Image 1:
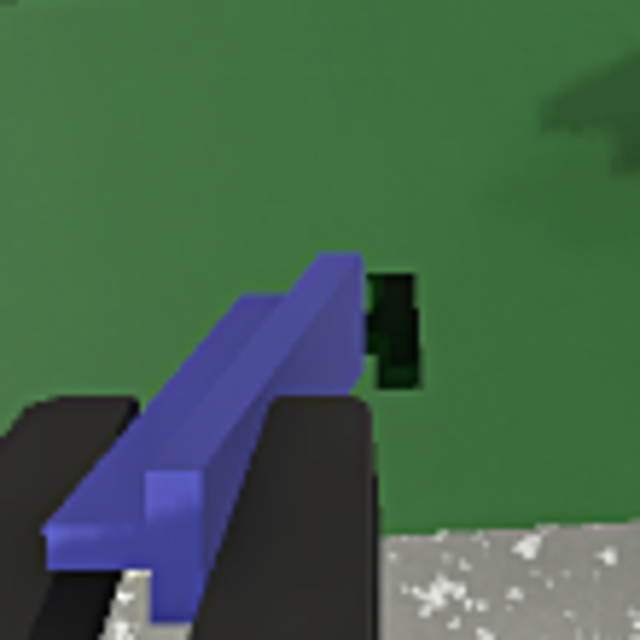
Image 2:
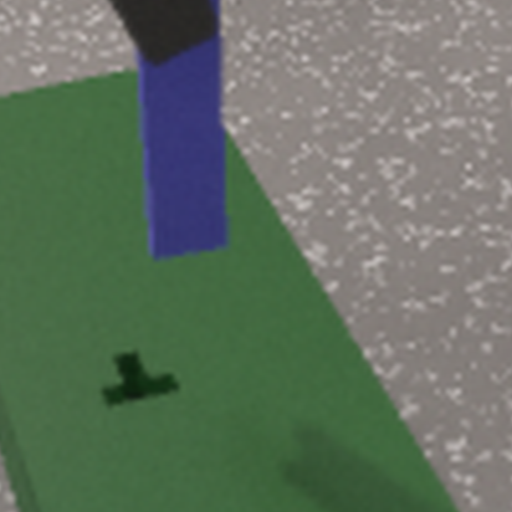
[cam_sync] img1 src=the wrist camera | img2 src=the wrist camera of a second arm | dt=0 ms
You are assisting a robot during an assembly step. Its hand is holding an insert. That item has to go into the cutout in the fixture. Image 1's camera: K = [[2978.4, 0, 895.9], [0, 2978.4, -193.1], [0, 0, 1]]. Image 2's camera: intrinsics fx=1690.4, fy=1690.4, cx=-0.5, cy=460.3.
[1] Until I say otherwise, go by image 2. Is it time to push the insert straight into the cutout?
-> No. Twist the insert 3° counterclockwise, as seen from its rear end. Move the insert 5.7 mm left and 1.5 mm to the near side. Then slide it straight in.
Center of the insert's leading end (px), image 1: x=303, y=310
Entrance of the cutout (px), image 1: x=359, y=333
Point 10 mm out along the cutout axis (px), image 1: x=331, y=376
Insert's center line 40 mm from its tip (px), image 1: x=132, y=537
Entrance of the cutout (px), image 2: x=134, y=375
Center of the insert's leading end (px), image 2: x=182, y=233
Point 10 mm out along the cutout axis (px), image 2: x=128, y=298
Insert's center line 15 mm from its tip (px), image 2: x=175, y=98
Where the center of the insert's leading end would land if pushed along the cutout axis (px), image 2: x=188, y=363
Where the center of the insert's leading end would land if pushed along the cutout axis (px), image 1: x=351, y=245
